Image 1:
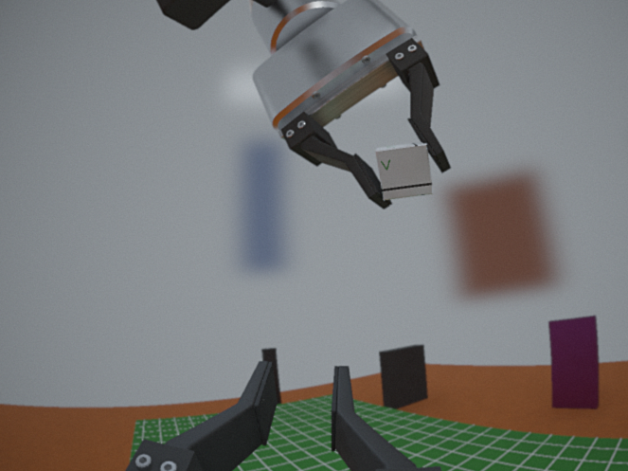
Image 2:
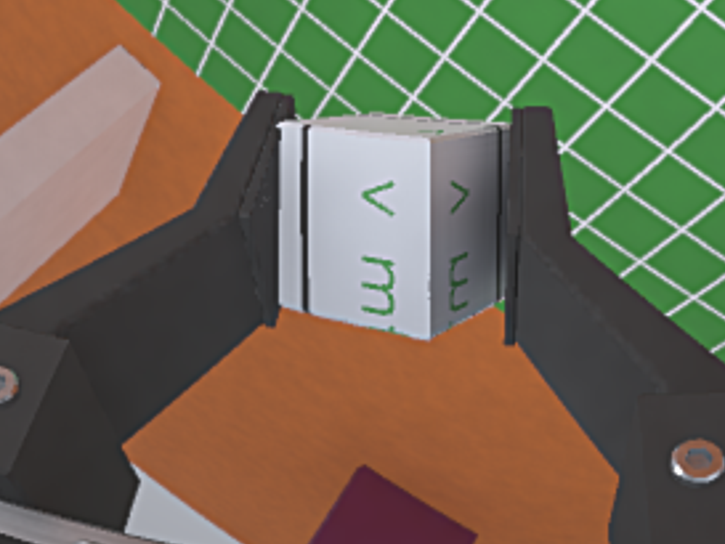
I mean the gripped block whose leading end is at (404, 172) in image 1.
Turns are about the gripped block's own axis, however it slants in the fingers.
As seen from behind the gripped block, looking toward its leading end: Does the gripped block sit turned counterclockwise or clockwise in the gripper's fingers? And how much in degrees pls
counterclockwise, 25°
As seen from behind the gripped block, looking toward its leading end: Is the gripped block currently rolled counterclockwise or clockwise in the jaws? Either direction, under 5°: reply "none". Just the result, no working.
counterclockwise
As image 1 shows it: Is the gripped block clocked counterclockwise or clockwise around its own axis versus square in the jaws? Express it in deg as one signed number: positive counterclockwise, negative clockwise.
-25
